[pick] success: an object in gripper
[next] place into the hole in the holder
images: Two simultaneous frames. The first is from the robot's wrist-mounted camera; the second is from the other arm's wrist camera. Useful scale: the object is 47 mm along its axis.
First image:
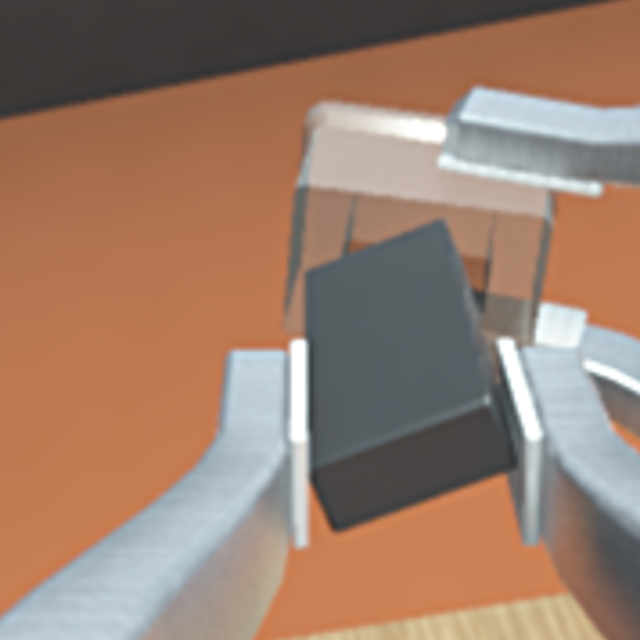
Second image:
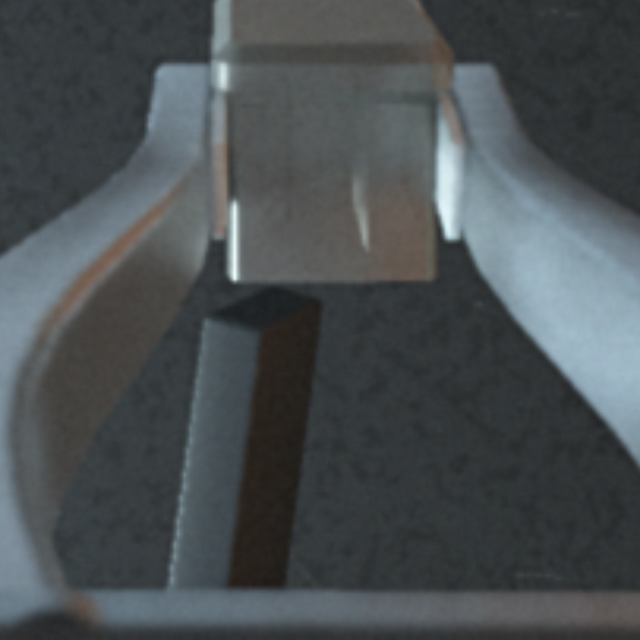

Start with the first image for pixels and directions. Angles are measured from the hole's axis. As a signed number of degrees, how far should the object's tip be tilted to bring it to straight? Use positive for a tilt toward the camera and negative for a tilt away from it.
+8°

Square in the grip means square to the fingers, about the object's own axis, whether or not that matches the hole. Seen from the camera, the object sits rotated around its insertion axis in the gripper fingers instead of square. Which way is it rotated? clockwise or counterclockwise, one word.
counterclockwise

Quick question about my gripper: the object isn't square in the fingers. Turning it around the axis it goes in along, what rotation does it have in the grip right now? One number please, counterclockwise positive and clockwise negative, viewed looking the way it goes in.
22°

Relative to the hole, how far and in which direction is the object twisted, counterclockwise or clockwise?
It's twisted 28° counterclockwise.

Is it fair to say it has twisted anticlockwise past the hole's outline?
Yes

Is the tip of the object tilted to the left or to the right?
The tip is tilted to the left.

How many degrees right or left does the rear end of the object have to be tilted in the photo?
7° left.

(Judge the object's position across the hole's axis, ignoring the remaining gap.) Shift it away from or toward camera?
Away

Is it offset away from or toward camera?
Toward

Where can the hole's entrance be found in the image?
(413, 278)

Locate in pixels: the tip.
(384, 271)

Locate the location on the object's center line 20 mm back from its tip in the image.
(393, 342)

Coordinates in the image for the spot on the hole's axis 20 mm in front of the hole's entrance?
(400, 365)

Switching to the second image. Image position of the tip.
(266, 306)

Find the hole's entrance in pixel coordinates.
(323, 225)

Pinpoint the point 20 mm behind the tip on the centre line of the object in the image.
(243, 481)

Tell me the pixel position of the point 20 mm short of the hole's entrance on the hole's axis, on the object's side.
(323, 397)

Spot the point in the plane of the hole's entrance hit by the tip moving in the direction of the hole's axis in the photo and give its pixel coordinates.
(266, 214)

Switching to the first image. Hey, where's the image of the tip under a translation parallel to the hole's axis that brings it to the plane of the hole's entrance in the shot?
(392, 228)
